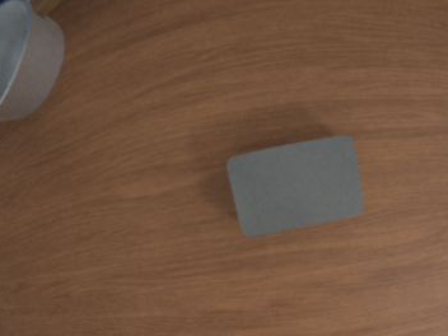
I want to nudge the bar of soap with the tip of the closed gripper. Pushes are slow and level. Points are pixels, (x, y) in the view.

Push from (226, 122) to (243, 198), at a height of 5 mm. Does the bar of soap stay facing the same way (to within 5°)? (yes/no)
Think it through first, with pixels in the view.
In the view, it goes mostly down.
The center of mass is at (295, 184).
The push's line passes left of the center of mass.
Pushing down, left of the center of mass, turns it counterclockwise.
Answer: no
